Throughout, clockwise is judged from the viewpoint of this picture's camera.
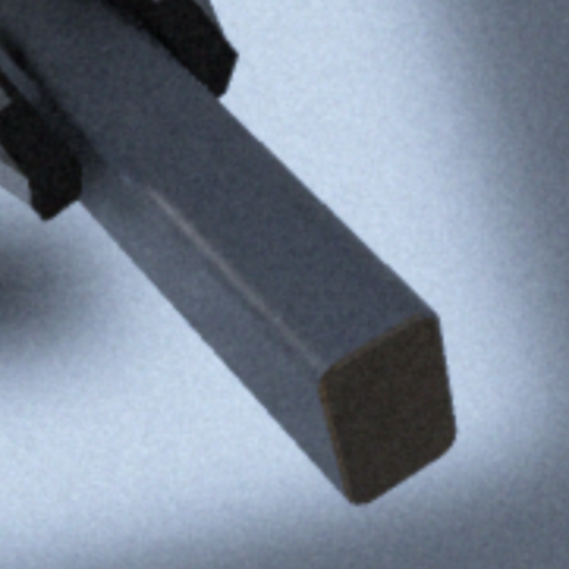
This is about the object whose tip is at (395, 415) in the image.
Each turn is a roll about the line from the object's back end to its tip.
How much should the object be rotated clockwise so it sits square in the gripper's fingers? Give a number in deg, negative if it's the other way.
-7
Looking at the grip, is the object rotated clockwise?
yes
